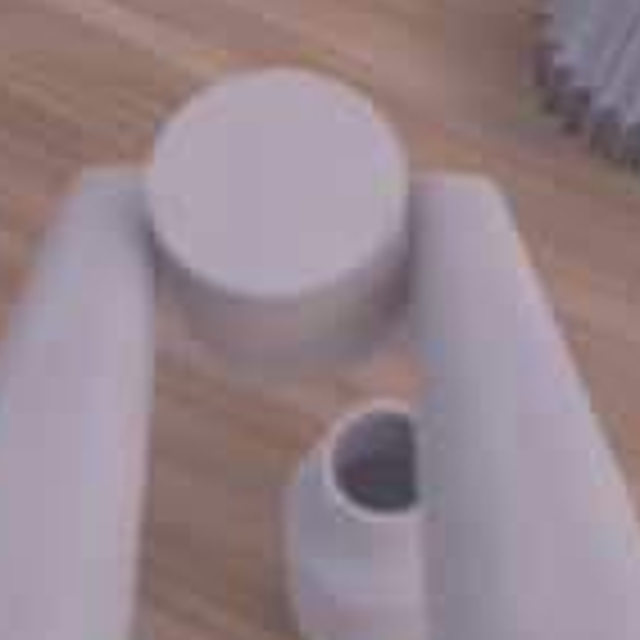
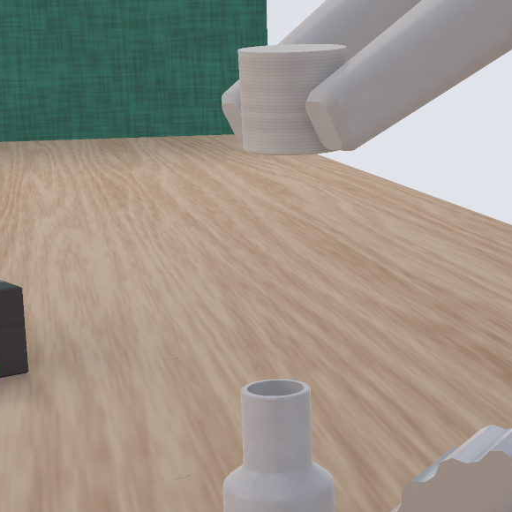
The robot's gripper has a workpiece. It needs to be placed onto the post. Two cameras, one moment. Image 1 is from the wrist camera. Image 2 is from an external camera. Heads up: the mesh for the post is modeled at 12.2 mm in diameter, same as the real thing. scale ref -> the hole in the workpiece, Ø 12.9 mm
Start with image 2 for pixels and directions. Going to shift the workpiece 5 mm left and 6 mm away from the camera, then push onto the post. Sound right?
No. Tilt the workpiece's rear end 4 deg away from the camera, pivoting on its leading end. Then make that move, and push it straight on.
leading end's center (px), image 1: [290, 282]
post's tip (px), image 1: [385, 461]
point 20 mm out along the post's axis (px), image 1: [390, 388]
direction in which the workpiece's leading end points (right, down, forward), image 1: [0.06, 0.47, 0.88]
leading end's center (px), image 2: [296, 147]
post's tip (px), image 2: [275, 388]
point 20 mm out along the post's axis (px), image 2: [272, 276]
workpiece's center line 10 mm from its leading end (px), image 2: [293, 85]
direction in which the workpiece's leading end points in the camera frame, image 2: [0.03, 0.96, 0.29]
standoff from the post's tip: 42 mm
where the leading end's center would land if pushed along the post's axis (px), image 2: [302, 397]
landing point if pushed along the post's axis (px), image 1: [300, 459]
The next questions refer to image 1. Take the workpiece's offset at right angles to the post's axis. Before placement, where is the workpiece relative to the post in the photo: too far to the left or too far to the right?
It's too far to the left.
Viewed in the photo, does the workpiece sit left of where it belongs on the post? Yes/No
Yes
